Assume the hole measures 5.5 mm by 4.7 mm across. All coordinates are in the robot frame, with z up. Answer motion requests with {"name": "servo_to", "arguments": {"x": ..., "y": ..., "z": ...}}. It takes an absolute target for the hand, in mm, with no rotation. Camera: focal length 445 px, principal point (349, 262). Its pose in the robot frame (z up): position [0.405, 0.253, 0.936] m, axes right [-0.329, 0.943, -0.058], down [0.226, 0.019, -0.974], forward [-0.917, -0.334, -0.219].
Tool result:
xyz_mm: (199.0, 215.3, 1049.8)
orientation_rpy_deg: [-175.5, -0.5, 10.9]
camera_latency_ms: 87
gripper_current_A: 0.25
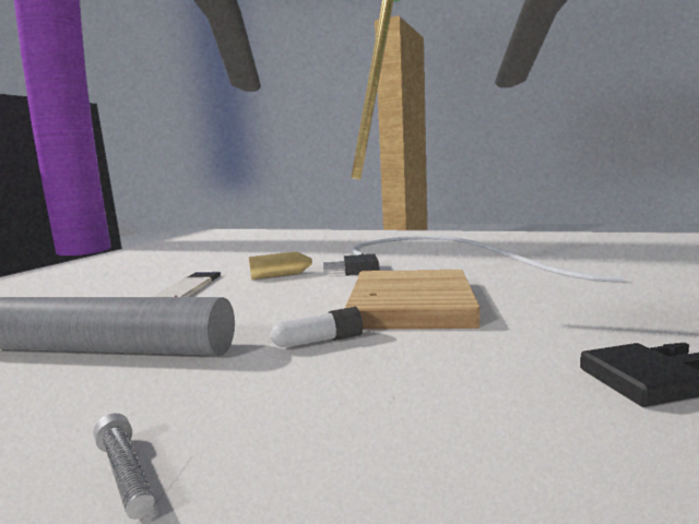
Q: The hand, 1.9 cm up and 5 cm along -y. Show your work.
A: Now at (199.0, 215.3, 1049.8)
Move by (0.0, -50.0, 19.0)
x: 199.0 + 0.0 = 199.0
y: 215.3 - 50.0 = 165.3
z: 1049.8 + 19.0 = 1068.8
Answer: {"name": "servo_to", "arguments": {"x": 199.0, "y": 165.3, "z": 1068.8}}
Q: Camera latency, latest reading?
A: 87 ms
